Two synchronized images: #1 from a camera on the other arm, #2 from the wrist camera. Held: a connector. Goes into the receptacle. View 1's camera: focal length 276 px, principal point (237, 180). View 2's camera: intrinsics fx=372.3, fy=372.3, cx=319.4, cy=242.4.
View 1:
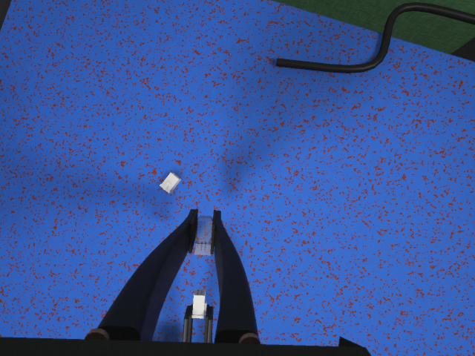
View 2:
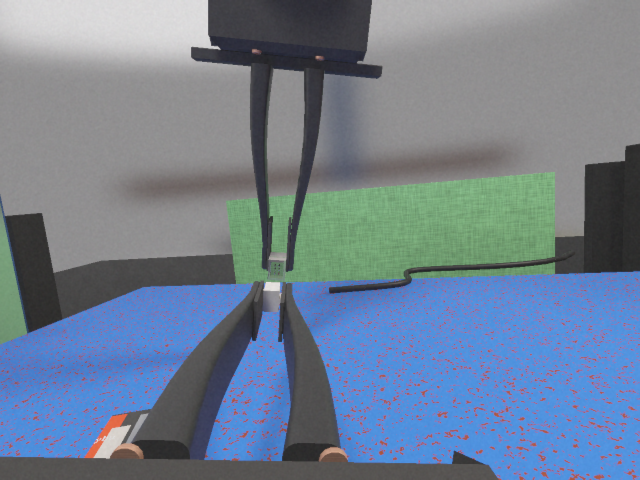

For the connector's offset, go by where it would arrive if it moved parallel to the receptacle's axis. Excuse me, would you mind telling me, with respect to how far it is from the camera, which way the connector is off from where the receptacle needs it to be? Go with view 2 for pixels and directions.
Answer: Too far from the camera
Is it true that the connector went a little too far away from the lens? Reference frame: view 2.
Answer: Yes
